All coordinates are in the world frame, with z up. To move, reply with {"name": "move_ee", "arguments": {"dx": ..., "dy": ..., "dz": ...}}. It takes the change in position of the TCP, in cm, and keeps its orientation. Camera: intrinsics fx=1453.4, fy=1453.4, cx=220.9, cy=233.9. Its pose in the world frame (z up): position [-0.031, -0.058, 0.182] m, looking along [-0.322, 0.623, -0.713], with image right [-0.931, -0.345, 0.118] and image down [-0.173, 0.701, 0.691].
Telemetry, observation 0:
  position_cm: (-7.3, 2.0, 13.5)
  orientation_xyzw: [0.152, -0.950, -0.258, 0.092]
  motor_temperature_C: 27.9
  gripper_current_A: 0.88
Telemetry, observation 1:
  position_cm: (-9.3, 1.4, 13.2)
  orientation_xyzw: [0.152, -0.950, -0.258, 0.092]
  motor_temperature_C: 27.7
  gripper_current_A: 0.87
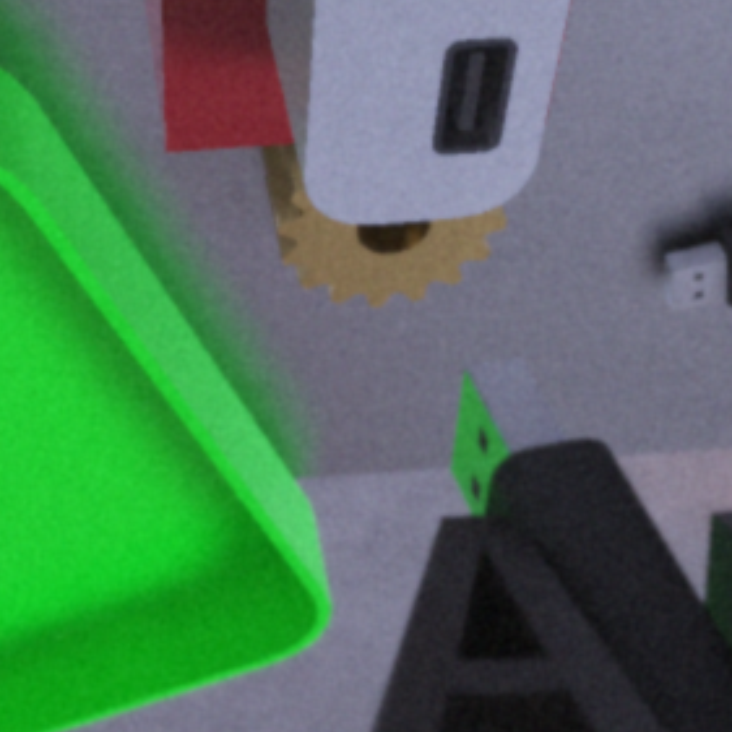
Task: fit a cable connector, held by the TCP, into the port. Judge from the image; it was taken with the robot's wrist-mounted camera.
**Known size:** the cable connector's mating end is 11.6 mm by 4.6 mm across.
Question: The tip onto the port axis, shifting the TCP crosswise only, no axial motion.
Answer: {"name": "move_ee", "arguments": {"dx": -0.8, "dy": -0.3, "dz": 0.0}}
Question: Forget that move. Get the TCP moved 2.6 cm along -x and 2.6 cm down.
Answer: {"name": "move_ee", "arguments": {"dx": -2.6, "dy": 0.0, "dz": -2.6}}
